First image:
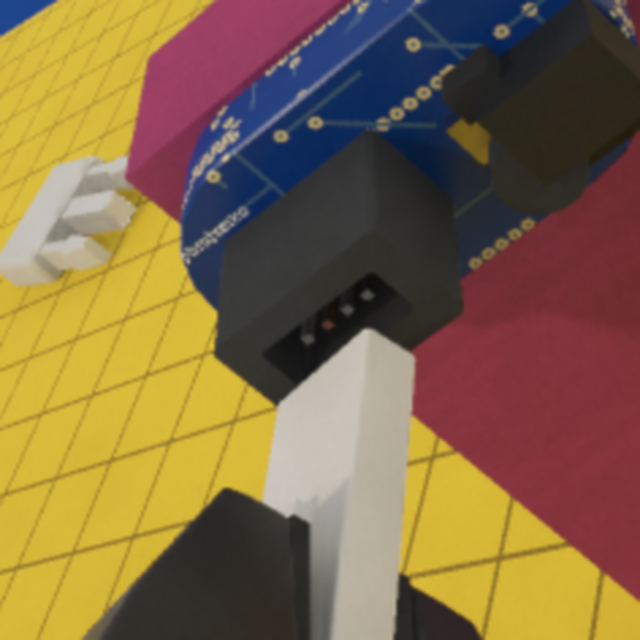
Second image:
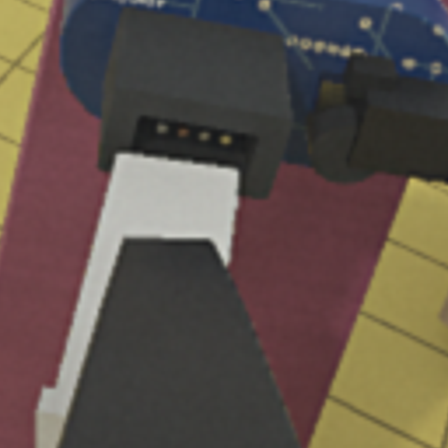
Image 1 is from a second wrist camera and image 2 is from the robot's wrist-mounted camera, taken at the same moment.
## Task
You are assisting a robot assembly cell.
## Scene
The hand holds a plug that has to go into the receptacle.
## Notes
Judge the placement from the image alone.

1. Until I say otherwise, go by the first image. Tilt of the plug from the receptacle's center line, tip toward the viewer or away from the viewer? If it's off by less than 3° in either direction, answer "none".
Toward
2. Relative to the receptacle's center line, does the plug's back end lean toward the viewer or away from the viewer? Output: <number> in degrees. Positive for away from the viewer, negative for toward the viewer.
5
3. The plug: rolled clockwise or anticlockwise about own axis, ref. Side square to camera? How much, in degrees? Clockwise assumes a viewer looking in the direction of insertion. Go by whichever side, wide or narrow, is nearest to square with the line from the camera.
Clockwise, 32°
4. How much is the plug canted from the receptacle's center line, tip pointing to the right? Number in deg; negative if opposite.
6
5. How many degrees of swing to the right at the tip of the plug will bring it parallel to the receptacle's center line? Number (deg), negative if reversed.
-6
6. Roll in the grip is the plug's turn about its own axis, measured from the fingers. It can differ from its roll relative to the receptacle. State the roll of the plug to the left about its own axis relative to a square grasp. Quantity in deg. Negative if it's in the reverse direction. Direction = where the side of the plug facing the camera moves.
0
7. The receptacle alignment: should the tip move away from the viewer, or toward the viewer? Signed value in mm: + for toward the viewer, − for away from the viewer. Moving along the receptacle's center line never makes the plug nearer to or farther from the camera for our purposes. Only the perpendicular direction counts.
2.3
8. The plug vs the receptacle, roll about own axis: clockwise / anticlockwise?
Anticlockwise
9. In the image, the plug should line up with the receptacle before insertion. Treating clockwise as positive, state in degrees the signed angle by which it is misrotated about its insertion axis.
-9°
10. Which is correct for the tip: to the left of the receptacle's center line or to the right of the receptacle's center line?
Right
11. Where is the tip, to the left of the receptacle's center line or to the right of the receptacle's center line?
Right
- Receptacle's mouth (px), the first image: [337, 331]
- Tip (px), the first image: [346, 379]
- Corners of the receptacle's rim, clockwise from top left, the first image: [259, 354], [371, 270], [417, 308], [304, 391]
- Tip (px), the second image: [176, 179]
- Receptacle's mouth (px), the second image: [193, 145]
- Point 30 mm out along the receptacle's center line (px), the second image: [196, 443]
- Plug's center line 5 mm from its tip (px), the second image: [169, 218]
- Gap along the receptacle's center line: 2.3 mm
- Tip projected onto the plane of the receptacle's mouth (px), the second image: [177, 160]
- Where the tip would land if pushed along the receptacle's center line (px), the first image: [346, 356]
